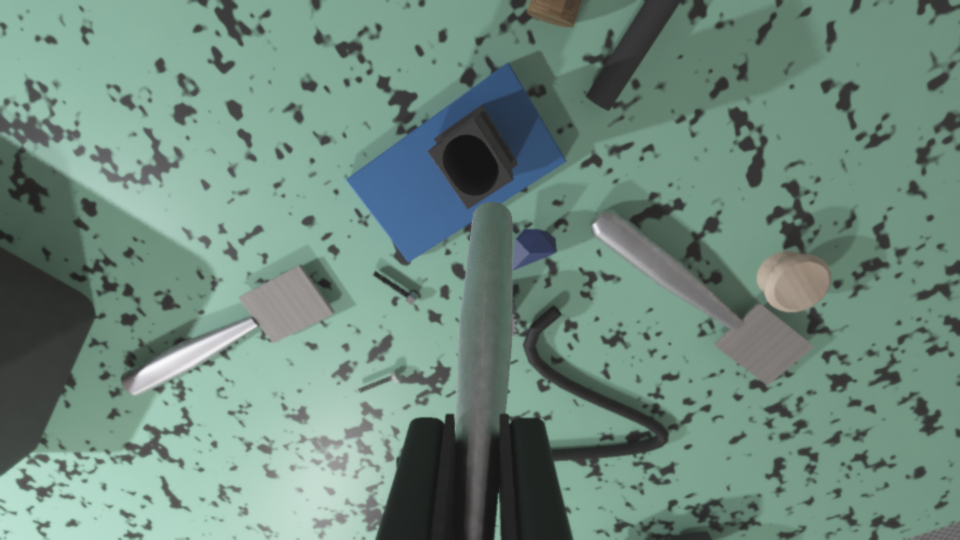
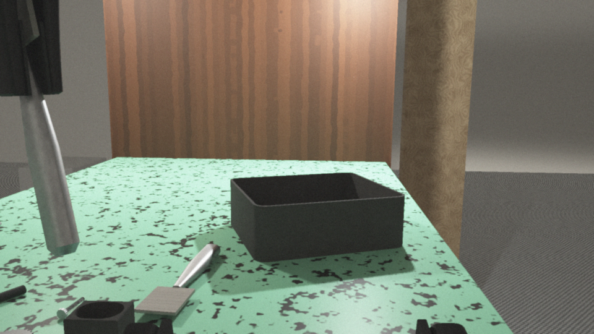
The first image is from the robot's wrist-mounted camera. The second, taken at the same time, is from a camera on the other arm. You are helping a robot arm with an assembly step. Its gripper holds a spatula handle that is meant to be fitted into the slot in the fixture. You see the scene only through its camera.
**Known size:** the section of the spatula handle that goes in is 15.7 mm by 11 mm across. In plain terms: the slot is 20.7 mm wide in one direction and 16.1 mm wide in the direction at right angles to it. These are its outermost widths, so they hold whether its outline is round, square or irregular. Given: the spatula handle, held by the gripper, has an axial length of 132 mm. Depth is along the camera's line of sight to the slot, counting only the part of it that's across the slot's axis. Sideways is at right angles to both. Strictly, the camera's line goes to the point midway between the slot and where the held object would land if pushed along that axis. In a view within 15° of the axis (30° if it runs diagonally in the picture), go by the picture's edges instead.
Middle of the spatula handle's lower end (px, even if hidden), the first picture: [492, 218]
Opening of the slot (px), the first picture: [470, 165]
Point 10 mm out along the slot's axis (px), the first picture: [468, 170]
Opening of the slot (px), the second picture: [99, 310]
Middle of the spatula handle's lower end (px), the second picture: [65, 254]
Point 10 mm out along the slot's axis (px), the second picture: [98, 288]
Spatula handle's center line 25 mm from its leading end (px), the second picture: [53, 198]
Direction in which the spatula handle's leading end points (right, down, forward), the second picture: [0.22, 0.97, -0.02]
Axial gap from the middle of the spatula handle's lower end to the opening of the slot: 25.7 mm
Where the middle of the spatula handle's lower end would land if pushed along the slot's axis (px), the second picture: [69, 309]
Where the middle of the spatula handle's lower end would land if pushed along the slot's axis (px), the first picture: [493, 198]

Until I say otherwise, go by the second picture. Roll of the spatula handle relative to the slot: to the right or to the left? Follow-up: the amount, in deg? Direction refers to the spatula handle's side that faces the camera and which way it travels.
33 deg left

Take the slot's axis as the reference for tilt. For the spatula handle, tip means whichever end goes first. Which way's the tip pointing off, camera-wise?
Toward the camera.

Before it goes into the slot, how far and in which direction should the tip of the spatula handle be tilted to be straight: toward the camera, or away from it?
16° away from the camera

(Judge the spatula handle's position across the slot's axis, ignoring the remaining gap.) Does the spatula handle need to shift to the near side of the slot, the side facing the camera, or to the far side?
near

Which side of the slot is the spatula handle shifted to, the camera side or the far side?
The far side, 5.8 mm.

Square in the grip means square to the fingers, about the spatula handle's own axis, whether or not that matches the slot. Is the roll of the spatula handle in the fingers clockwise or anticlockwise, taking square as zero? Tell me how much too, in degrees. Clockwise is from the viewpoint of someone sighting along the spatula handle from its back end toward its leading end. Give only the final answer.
1 deg anticlockwise

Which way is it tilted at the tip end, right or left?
right

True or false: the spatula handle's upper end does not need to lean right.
false
